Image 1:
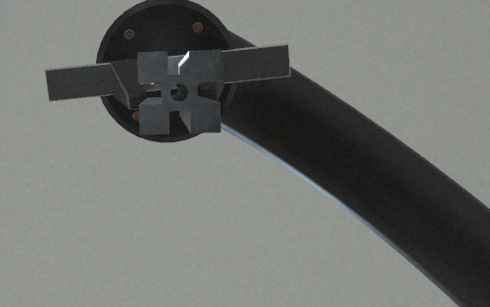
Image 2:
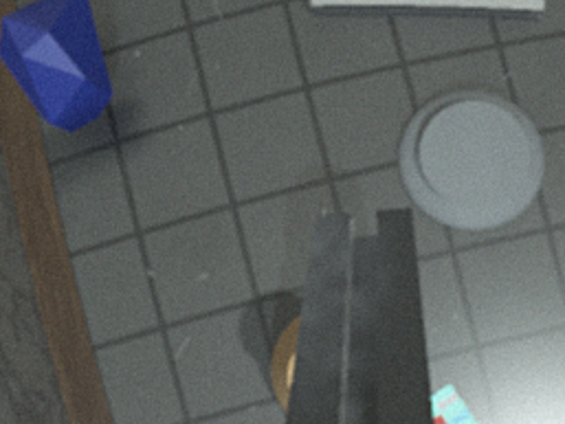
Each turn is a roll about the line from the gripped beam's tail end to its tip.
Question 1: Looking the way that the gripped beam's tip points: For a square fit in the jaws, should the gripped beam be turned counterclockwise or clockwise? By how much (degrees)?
clockwise, 4°

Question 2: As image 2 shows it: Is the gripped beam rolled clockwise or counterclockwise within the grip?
counterclockwise

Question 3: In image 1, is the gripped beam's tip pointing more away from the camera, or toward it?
toward

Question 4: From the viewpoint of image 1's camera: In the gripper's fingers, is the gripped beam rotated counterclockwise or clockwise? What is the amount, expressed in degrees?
clockwise, 4°

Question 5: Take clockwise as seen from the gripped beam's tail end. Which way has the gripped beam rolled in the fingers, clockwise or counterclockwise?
counterclockwise
